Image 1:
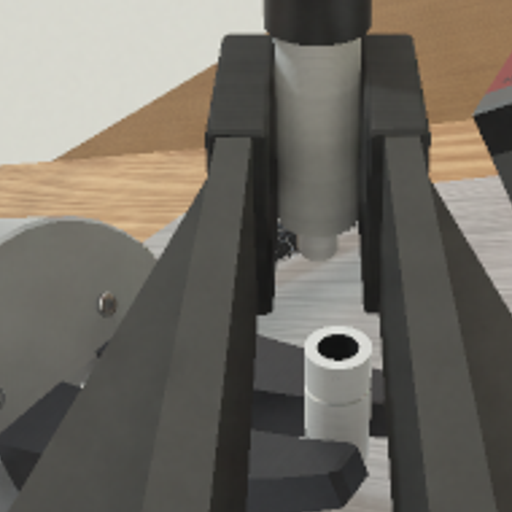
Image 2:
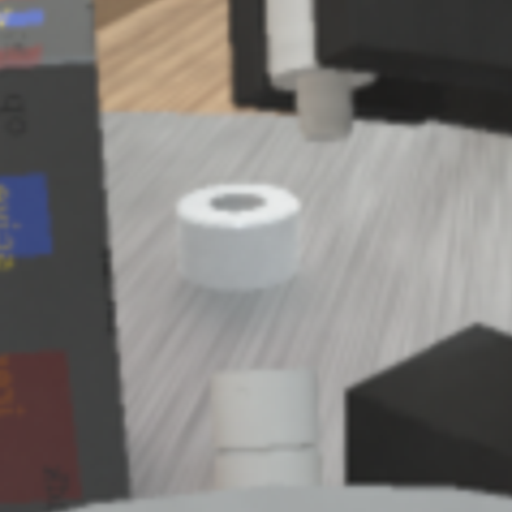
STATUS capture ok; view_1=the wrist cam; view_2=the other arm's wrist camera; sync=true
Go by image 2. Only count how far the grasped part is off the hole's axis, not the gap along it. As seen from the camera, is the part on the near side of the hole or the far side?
far
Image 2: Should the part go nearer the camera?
Yes
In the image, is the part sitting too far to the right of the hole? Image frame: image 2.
Yes
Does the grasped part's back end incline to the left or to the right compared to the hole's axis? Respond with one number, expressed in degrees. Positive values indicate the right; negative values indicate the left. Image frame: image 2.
0
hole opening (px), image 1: x=338, y=347
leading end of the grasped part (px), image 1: x=318, y=252
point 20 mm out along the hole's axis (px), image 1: x=339, y=241
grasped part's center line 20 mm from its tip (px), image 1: x=317, y=124
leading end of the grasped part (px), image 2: x=326, y=137
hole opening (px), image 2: x=264, y=371
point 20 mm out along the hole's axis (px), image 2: x=254, y=168
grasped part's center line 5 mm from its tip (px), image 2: x=323, y=89
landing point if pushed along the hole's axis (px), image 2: x=339, y=367
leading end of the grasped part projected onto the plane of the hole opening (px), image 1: x=318, y=376
